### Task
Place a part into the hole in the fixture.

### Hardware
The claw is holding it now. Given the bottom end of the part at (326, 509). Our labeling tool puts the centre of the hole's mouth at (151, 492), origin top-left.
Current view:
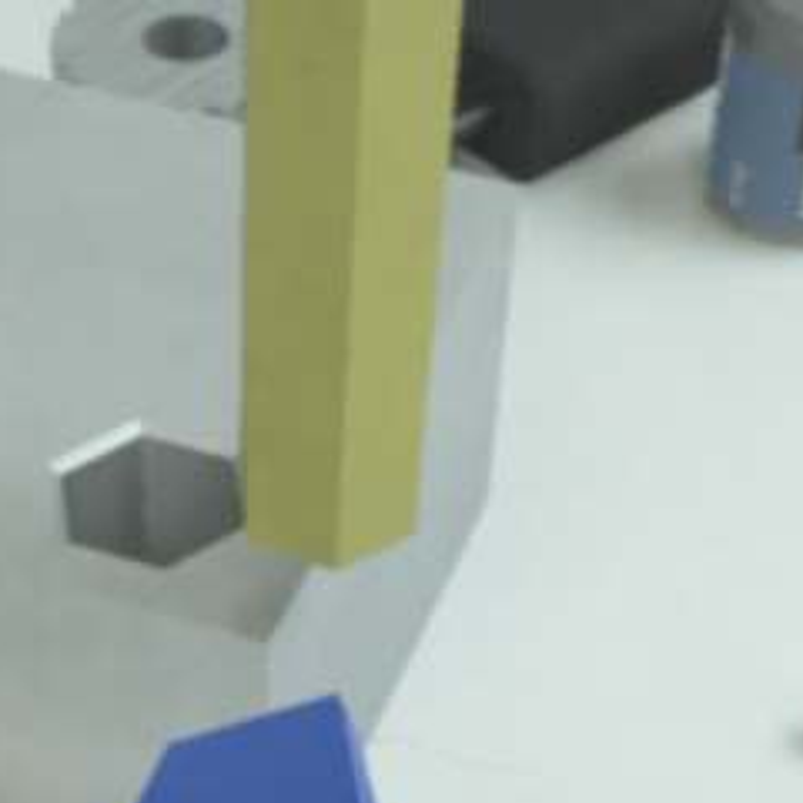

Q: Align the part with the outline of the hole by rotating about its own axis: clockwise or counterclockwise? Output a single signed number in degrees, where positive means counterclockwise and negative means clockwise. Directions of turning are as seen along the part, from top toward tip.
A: 4

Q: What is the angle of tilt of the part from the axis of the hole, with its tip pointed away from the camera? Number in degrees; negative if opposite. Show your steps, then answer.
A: If it were straight, the part would be seen about 48° from end-on
It's seen about 49° from end-on
Its top leans 49 - 48 = 1° away from the camera, so its tip points towards the camera
Final answer: -1

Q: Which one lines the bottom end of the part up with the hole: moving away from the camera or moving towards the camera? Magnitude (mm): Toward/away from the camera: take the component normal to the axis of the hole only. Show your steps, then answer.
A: Tip at (326, 509), hole at (151, 492)
Gap along the axis ≈ 8.8 mm
Pushed straight in, it lands at (324, 578)
Its miss has a component of 86.5 px towards the camera
Scale that way ≈ 6.97 px/mm
Offset = 86.5 / 6.97 = 12.4 mm
Final answer: 12.4 mm away

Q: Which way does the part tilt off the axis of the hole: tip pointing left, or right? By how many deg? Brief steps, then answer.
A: Tip at (326, 509)
30 mm back along its center line: (339, 238)
If it were straight, that would be at (335, 240)
The difference has a component of 3.4 px right
At about 11.99 px/mm, that's 3.4 / 11.99 = 0.3 mm
Its top leans asin(0.3 / 30) = 1° that way, so its tip points left
Final answer: 1° left

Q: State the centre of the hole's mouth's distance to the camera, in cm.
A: 23.2 cm
